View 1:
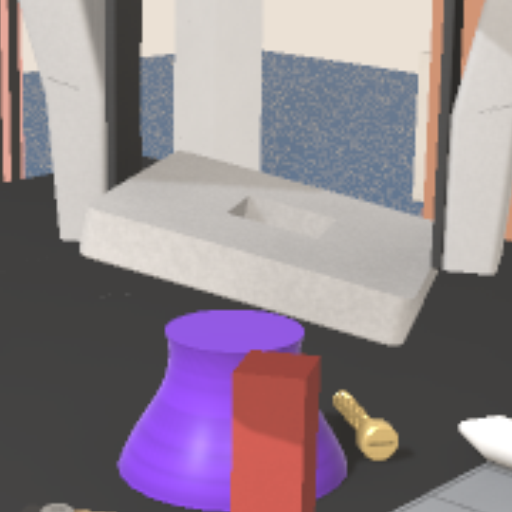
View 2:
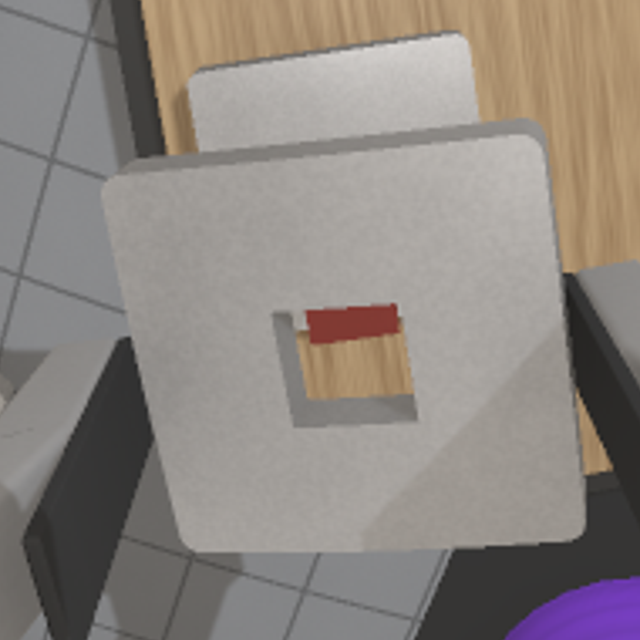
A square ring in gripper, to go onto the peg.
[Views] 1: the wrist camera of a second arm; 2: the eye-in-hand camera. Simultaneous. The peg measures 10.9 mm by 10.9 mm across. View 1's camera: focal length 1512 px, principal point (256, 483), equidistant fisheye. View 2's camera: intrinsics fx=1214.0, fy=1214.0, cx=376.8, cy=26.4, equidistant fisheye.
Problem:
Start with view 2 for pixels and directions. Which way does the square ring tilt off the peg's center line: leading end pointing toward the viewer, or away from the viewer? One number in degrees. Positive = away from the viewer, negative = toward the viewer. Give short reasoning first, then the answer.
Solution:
Leading end at (357, 341)
10 mm back along its center line: (338, 381)
If it were straight, that would be at (358, 377)
The difference has a component of 4.1 px away from the viewer
At about 9.08 px/mm, that's 4.1 / 9.08 = 0.5 mm
Its back end leans asin(0.5 / 10) = 3° that way, so its leading end points toward the viewer
=> -3
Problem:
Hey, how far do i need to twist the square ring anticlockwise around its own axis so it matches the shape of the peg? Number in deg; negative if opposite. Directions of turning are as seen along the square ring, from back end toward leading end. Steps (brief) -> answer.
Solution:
Across its leading end, its midline runs from (161, 351) to (568, 323)
Matched to the peg, that would run from (161, 351) to (568, 324)
So it's rolled about 0°
=> 0
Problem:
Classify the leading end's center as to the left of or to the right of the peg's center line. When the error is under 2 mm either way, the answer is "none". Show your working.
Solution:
Leading end at (357, 341), peg at (348, 298)
Gap along the axis ≈ 16.1 mm
Pushed straight on, it lands at (355, 292)
Its miss has a component of 7.4 px to the right
Scale that way ≈ 8.33 px/mm
Offset = 7.4 / 8.33 = 0.9 mm
=> none
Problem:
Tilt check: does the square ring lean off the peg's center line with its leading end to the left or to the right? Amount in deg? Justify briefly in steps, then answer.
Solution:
Leading end at (357, 341)
10 mm back along its center line: (338, 381)
If it were straight, that would be at (358, 377)
The difference has a component of 20.0 px to the left
At about 10.04 px/mm, that's 20.0 / 10.04 = 2.0 mm
Its back end leans asin(2.0 / 10) = 12° that way, so its leading end points to the right
=> Right, 12 deg
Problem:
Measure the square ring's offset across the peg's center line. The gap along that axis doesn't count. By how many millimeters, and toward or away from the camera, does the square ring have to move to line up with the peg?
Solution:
0.8 mm away from the camera.
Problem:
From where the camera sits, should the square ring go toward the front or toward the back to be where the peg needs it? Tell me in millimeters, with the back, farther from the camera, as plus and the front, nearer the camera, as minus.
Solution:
+0.8 mm
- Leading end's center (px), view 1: (272, 260)
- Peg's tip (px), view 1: (277, 364)
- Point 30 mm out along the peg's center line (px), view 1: (282, 166)
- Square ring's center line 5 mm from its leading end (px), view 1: (280, 227)
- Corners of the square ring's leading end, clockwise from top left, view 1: (73, 254), (170, 189), (440, 266), (399, 349)
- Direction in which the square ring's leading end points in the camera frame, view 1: [-0.22, 0.88, 0.42]
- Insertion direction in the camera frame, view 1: [-0.02, 0.92, 0.40]
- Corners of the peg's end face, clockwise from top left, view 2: (296, 262), (387, 249), (400, 333), (311, 345)
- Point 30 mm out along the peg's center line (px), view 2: (350, 400)
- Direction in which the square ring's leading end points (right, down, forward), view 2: [0.17, -0.16, 0.97]
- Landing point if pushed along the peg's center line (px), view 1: (269, 364)
